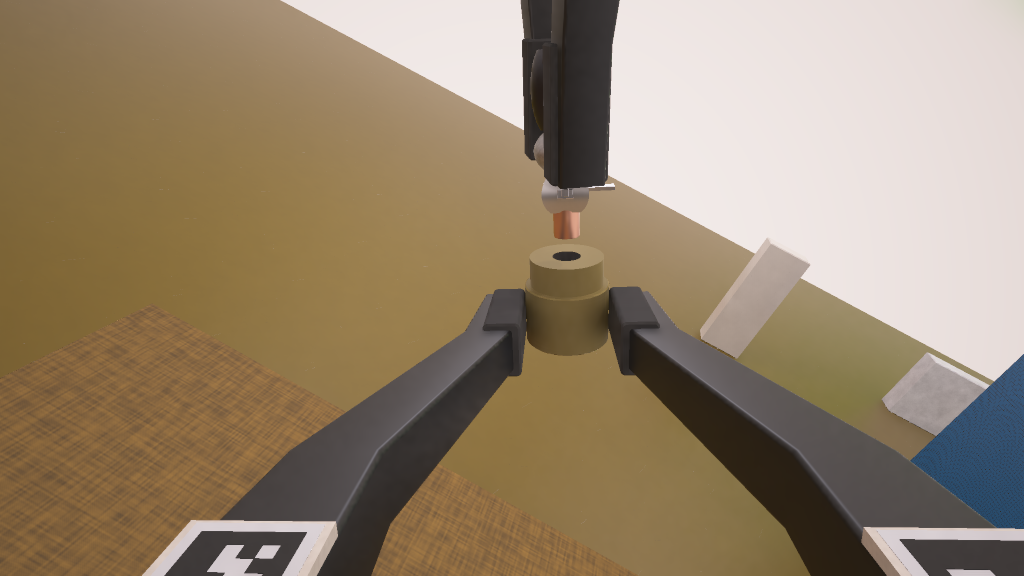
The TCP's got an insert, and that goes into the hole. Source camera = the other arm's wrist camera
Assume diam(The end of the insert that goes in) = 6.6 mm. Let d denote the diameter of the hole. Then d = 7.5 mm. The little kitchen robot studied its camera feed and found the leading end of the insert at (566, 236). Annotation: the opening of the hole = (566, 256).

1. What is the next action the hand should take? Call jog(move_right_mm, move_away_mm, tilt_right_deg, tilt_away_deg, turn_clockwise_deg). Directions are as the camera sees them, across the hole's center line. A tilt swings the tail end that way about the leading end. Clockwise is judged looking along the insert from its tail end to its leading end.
jog(-0.1, 4.1, 1, -4, 0)

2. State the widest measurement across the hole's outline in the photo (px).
28

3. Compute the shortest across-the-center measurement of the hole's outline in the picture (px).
10

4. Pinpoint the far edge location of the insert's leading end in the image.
(566, 233)

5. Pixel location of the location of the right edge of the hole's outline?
(580, 255)

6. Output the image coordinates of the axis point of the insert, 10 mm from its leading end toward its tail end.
(565, 197)

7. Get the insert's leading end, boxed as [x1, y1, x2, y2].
[553, 233, 579, 239]

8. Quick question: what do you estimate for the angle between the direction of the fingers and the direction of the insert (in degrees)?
7

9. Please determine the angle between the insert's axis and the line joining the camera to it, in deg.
76

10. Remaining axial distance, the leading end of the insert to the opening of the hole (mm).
7 mm

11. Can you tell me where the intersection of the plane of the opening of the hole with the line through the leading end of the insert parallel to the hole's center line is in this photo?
(567, 261)

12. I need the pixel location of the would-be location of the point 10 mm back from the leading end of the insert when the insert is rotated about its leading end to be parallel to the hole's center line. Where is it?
(566, 197)

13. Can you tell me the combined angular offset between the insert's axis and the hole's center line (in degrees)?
4
